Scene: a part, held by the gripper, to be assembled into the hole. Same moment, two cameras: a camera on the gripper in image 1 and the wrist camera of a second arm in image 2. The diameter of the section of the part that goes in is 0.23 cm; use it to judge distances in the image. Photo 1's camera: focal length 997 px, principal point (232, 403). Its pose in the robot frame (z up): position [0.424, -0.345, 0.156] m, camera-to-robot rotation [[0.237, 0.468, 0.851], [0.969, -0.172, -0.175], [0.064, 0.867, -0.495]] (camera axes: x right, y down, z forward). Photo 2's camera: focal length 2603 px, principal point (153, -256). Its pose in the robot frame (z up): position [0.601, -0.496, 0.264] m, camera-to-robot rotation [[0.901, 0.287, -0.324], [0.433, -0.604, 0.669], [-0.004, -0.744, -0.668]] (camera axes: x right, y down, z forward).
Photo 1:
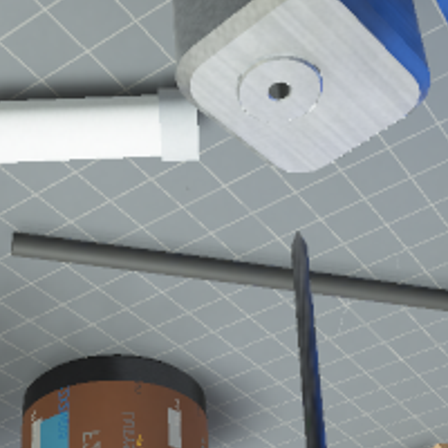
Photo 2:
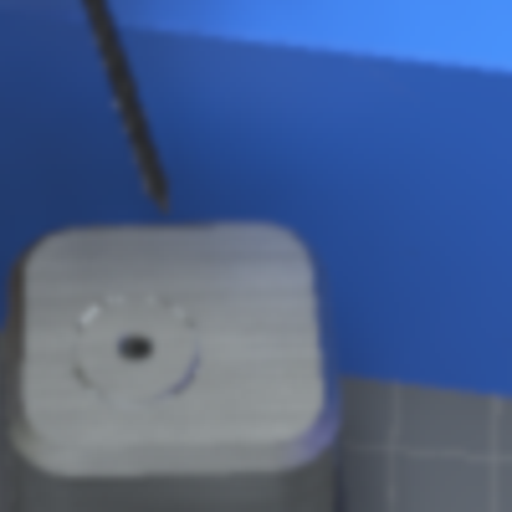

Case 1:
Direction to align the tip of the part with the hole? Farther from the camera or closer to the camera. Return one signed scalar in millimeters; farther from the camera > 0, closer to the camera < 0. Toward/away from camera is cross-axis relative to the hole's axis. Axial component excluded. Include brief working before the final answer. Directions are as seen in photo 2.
Photo 2: leading end at (166, 213), hole at (135, 346)
Photo 1: leading end at (297, 231), hole at (279, 92)
Let g be the gap along the axis, d the offset away from photo 2's camera, and s the offset to the right in photo 2
s ≈ 3.1 mm
In photo 2 it looks 12.3 mm out along the axis: 0.57 g + 0.82 d - 0.01 s = 12.3
In photo 1 it looks 19.1 mm out along the axis: 0.69 g - 0.39 d + 0.62 s = 19.1
Solving: g = 24.0 mm, d = -1.6 mm
Final answer: 1.6
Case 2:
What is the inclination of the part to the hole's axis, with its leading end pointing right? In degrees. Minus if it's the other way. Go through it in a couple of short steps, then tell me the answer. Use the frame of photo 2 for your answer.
Leading end at (166, 213)
20 mm back along its center line: (115, 60)
If it were straight, that would be at (166, 75)
The difference has a component of 51.1 px left
At about 11.06 px/mm, that's 51.1 / 11.06 = 4.6 mm
Its back end leans asin(4.6 / 20) = 13° that way, so its leading end points right
Final answer: 13
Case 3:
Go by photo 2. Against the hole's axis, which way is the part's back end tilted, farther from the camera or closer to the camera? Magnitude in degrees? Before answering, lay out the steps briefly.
Leading end at (166, 213)
20 mm back along its center line: (115, 60)
If it were straight, that would be at (166, 75)
The difference has a component of 19.9 px farther from the camera
At about 8.42 px/mm, that's 19.9 / 8.42 = 2.4 mm
Its back end leans asin(2.4 / 20) = 7° that way, so its leading end points closer to the camera
Final answer: Farther, 7 deg
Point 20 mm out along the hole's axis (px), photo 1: (292, 193)
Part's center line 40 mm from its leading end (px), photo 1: (315, 441)
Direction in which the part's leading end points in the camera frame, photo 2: [0.24, 0.80, 0.56]
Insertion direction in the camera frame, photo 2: [0.00, 0.74, 0.67]
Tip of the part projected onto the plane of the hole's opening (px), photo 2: (166, 361)
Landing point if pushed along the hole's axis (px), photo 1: (282, 109)
